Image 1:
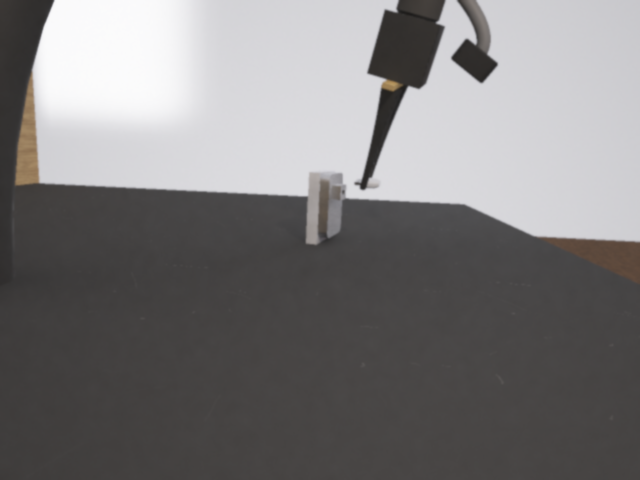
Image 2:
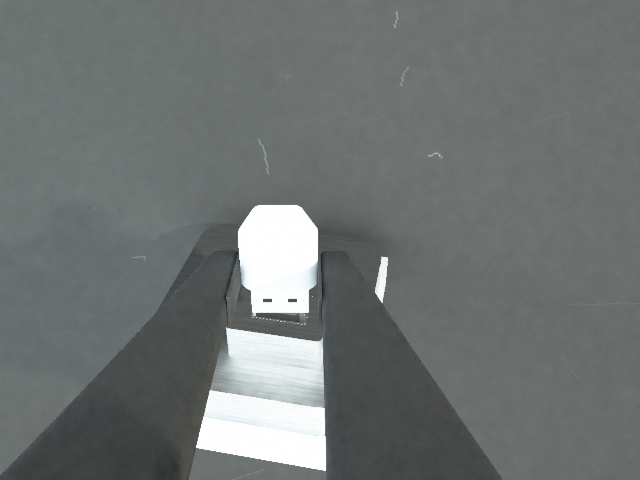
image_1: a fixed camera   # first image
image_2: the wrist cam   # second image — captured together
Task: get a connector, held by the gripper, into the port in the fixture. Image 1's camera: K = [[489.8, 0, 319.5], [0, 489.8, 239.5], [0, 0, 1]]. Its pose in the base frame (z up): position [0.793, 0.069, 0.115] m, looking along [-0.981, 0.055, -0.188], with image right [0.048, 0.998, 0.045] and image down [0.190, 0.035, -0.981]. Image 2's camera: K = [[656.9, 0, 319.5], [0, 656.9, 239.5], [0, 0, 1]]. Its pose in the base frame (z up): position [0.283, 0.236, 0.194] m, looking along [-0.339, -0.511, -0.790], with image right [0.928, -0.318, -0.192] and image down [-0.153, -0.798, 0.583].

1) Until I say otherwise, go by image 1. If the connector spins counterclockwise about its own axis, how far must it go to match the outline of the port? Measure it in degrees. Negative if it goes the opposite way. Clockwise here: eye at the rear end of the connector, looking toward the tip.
-12
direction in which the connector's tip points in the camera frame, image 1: [-0.96, -0.10, 0.27]
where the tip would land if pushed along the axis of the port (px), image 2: (282, 348)
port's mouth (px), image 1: (343, 192)
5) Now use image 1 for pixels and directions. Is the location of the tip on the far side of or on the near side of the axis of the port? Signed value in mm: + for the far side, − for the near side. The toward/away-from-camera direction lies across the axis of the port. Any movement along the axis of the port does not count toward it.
-5
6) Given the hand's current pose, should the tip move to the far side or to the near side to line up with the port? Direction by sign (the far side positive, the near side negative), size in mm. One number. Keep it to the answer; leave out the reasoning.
5
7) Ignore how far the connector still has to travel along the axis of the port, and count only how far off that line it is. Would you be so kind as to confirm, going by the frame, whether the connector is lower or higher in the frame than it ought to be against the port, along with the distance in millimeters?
Higher, 13 mm
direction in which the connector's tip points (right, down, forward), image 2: [-0.01, 0.80, 0.60]
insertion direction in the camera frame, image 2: [-0.01, 0.80, 0.60]
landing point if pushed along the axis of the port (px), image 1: (343, 181)
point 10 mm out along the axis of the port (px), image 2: (279, 286)
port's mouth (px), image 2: (280, 313)
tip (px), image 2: (280, 307)
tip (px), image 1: (355, 182)
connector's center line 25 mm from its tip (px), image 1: (376, 183)
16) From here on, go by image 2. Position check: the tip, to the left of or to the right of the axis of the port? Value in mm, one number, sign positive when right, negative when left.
0
